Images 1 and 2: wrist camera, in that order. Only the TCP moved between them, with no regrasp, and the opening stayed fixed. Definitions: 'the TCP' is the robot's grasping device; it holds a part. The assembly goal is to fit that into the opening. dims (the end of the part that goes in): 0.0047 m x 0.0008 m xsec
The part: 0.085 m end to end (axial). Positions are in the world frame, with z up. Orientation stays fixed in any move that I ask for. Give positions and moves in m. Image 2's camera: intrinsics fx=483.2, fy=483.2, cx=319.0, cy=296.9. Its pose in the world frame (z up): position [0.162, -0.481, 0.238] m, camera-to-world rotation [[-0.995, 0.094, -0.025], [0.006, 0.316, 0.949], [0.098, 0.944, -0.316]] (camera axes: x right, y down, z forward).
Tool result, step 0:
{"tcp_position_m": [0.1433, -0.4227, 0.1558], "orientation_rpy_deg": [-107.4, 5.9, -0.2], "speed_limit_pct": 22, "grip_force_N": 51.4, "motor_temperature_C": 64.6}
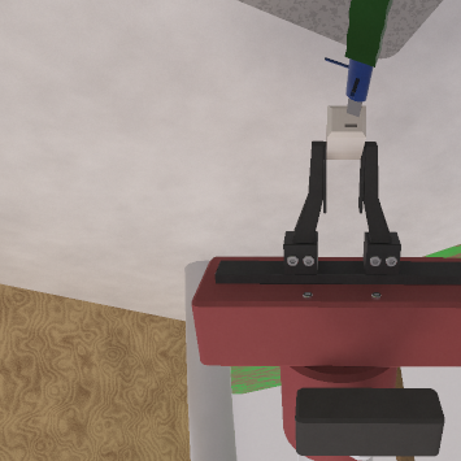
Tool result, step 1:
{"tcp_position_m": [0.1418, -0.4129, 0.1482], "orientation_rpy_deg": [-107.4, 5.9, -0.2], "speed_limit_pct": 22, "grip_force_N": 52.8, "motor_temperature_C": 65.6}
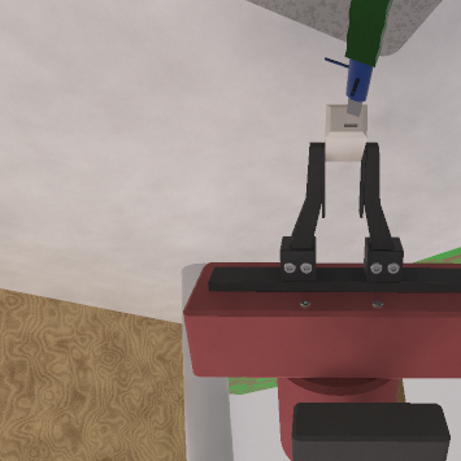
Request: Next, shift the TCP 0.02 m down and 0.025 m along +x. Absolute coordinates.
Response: [0.1668, -0.4129, 0.1282]
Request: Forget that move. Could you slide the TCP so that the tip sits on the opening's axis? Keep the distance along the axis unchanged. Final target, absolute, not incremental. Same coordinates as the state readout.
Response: [0.1414, -0.4135, 0.1463]
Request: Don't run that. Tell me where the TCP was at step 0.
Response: [0.1433, -0.4227, 0.1558]
